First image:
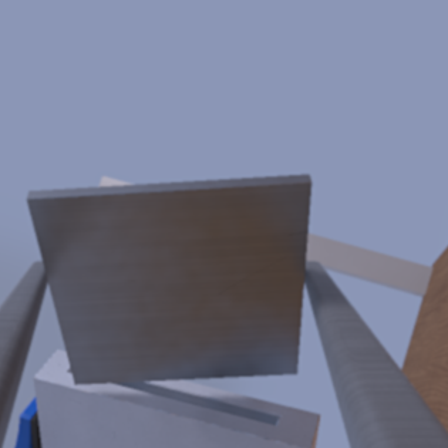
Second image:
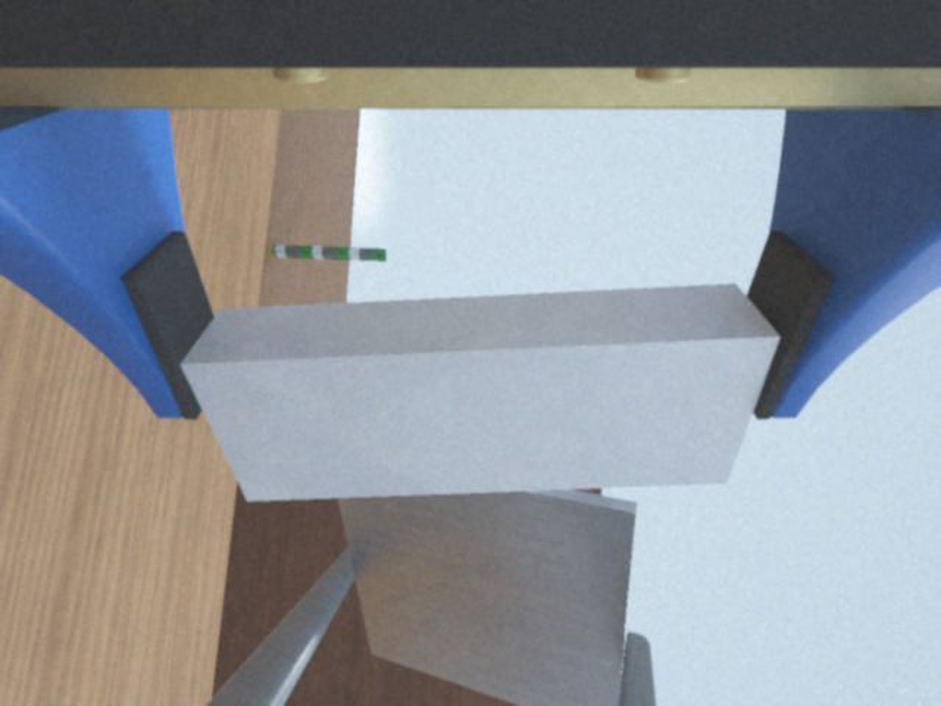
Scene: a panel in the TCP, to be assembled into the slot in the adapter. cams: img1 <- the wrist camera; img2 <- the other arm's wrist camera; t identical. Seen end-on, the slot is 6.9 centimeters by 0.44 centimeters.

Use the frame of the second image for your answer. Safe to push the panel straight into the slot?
Not yet. Tilt the panel's back end 12 degrees away from the camera, pivoting on its leading end. Twist it 20 degrees clockwise, as seen from its back end. Move the panel 0.5 cm right and 0.2 cm towards the camera. Then push it straight in.
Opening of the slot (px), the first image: [169, 392]
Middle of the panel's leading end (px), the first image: [185, 375]
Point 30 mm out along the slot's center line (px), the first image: [169, 313]
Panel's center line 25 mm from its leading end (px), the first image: [180, 318]
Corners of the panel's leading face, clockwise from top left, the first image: [76, 376], [295, 365], [297, 374], [74, 385]
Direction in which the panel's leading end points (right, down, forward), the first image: [0.07, 0.75, 0.66]
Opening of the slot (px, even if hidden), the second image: [489, 457]
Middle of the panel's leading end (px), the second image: [468, 474]
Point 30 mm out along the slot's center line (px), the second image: [493, 544]
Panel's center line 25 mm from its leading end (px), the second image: [475, 562]
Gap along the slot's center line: 0.7 cm
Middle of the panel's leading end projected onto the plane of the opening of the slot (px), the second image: [466, 452]
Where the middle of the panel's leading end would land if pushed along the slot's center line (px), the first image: [185, 392]
